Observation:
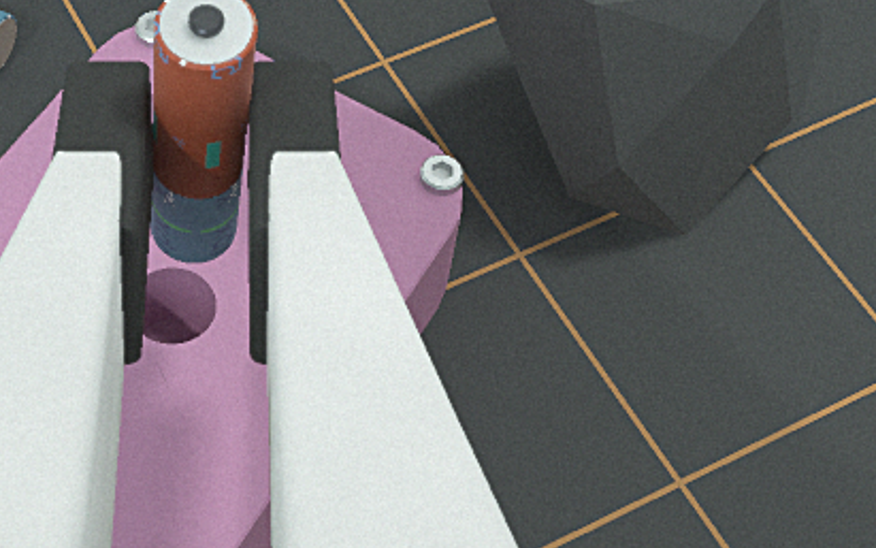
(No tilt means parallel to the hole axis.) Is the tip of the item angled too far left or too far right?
Too far left

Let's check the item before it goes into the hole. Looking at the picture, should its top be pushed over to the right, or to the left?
Left

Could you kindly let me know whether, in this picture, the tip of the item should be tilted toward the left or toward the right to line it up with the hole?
The tip should be tilted toward the right.

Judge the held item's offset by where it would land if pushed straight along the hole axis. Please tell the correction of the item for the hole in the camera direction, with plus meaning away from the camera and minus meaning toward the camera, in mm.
+2.9 mm

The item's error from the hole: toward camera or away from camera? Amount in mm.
Toward camera, 2.9 mm.

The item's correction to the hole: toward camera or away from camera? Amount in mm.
Away from camera, 2.9 mm.

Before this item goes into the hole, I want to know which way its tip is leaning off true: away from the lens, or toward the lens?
Away from the lens

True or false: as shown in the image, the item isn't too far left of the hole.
True
